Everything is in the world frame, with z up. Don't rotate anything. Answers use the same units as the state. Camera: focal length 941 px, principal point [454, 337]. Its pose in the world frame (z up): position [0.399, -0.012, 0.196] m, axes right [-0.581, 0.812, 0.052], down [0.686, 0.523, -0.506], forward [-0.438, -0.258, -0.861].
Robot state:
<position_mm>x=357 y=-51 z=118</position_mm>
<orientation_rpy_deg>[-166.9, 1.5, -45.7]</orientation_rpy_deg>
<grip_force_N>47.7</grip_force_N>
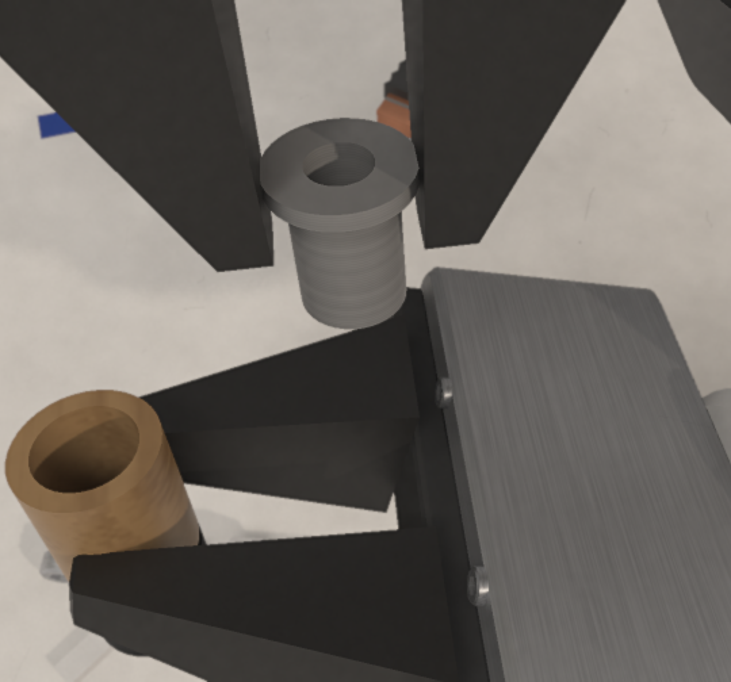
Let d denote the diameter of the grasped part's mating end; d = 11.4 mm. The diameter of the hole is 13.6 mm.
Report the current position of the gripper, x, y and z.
x=357 y=-51 z=118
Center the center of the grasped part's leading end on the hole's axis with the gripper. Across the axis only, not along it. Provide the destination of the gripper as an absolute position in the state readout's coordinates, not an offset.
x=380 y=-79 z=116
